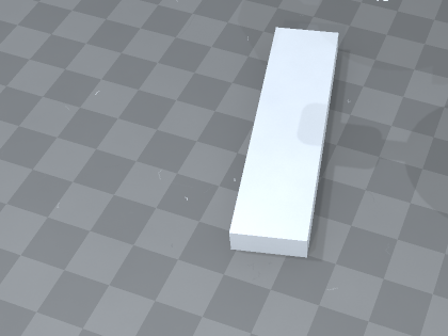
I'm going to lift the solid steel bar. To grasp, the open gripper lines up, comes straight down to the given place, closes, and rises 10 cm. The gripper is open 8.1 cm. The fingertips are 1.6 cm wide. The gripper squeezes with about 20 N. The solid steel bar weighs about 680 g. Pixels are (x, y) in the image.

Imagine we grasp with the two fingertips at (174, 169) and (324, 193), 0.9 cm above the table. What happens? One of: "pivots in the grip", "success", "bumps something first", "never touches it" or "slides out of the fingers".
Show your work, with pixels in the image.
Way in: clear.
The fingers overlap it by 0.5 cm from their tips.
Width at the pads: 3.9 cm
Once gripped, the pads press on it head-on.
Weight: about 680 g
Center of mass: (289, 130), 4.1 cm horizontally from the middle of where it's gripped
That's more twist than the pads can resist.
Answer: pivots in the grip
